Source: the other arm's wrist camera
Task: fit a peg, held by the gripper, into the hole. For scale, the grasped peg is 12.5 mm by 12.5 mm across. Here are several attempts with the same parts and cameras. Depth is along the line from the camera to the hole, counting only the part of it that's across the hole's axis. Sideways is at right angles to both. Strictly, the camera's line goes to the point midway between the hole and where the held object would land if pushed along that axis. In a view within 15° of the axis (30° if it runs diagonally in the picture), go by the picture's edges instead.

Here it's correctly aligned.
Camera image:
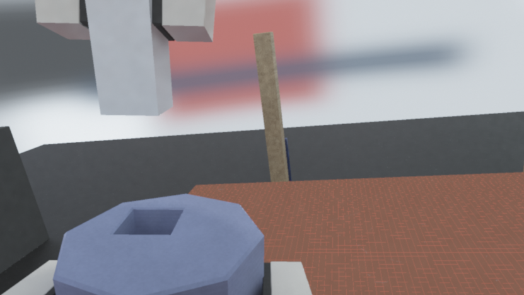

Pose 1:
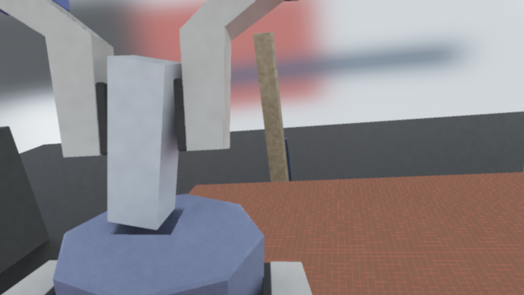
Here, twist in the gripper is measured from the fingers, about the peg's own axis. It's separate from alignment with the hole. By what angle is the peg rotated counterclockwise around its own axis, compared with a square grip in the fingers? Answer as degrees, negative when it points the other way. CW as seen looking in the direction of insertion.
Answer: -6

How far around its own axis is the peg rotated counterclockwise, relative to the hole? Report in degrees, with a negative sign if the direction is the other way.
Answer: -6
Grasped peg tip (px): (143, 214)

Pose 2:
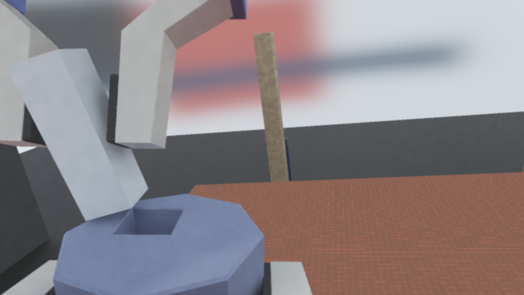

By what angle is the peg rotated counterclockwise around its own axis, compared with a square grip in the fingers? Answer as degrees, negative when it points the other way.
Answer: 0

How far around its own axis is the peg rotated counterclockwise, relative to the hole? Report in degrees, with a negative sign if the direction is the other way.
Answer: -1
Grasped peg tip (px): (118, 203)

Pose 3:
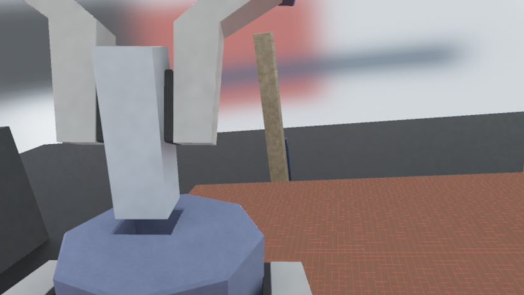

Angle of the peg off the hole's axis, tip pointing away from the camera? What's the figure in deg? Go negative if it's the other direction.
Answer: 0

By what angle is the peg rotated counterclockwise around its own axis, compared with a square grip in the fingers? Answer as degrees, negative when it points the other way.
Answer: -2

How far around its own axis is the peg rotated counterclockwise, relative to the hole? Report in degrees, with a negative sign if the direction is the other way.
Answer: 0
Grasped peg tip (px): (149, 207)

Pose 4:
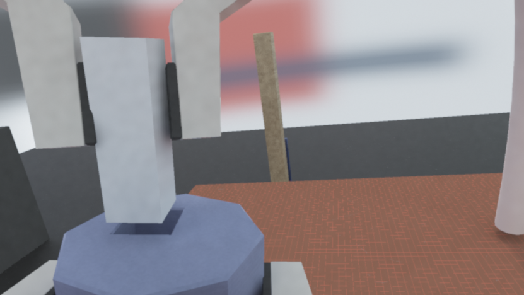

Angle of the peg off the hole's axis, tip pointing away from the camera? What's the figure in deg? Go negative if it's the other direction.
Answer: 0

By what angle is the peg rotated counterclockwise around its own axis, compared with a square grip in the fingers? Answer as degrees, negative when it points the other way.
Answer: -19

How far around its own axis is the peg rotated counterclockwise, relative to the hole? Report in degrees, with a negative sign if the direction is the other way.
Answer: 0
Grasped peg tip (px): (143, 210)

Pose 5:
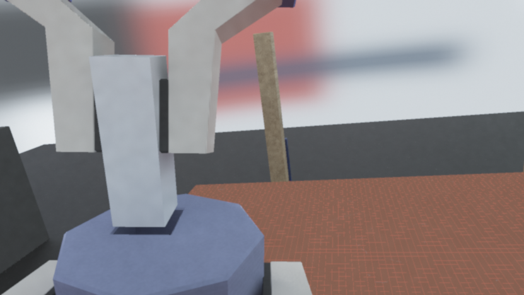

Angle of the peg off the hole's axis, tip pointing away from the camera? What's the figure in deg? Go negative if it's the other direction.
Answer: 0

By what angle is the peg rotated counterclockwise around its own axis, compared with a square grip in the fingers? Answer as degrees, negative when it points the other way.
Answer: 0

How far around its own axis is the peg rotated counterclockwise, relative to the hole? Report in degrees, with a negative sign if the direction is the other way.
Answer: 0
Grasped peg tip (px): (147, 214)

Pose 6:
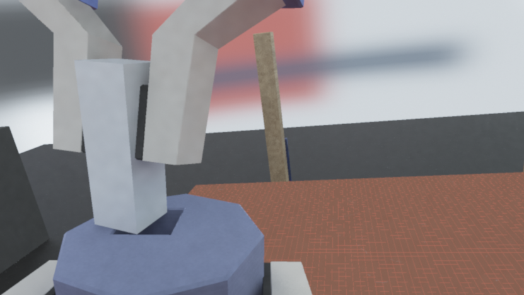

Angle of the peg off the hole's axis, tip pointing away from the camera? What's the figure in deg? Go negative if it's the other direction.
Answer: 1

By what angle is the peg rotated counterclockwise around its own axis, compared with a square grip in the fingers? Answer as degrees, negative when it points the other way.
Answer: 0

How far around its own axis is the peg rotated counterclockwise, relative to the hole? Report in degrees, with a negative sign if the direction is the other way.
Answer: -19
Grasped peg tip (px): (132, 217)

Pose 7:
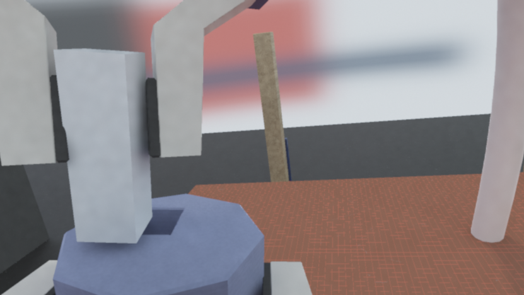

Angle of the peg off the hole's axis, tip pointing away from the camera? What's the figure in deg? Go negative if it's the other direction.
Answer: 1

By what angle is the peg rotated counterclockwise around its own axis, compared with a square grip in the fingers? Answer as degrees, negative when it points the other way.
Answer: -19

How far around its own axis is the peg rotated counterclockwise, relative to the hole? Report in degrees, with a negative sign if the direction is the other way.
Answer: 2
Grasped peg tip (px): (117, 228)
